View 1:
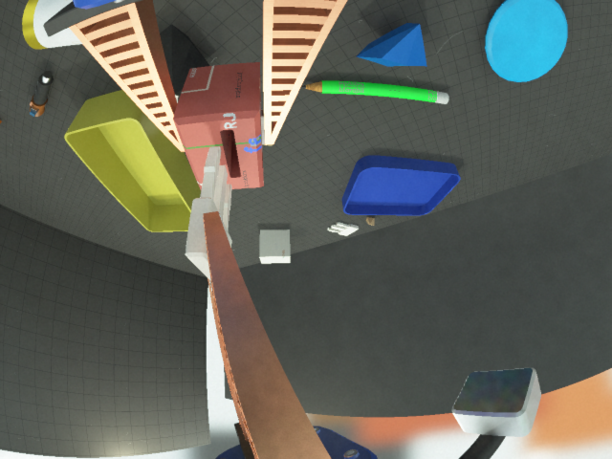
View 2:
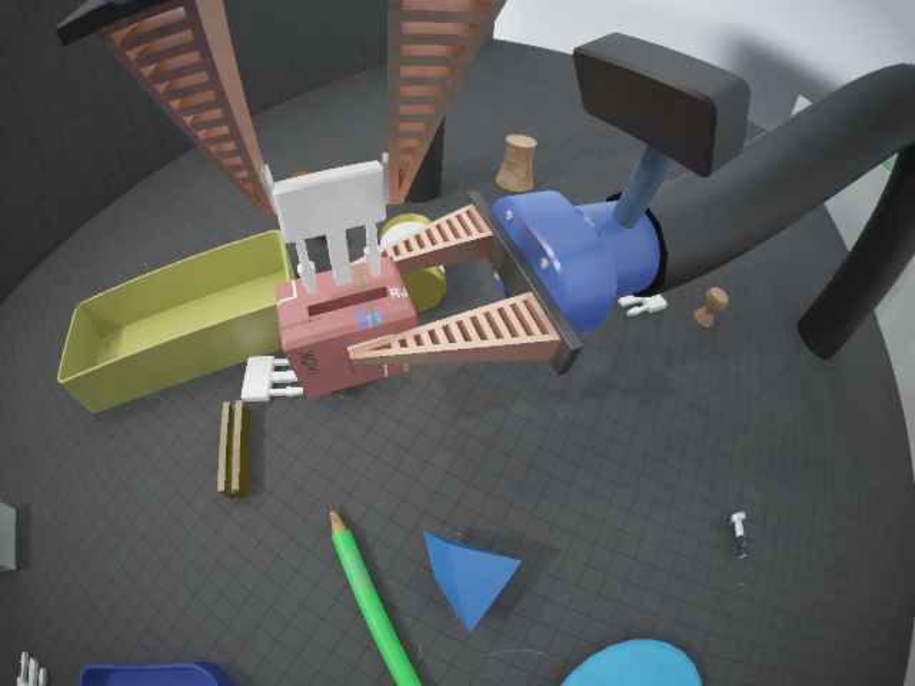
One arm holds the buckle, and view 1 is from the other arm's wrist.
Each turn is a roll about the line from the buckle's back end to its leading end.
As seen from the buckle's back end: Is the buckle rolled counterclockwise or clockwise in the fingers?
Counterclockwise

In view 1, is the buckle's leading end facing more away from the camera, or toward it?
Away

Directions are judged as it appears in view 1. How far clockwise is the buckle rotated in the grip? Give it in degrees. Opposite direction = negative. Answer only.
-16

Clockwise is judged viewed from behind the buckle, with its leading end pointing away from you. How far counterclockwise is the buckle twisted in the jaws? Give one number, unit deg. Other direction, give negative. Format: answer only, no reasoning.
16

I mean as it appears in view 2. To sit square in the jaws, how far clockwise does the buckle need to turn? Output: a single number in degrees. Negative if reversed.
16
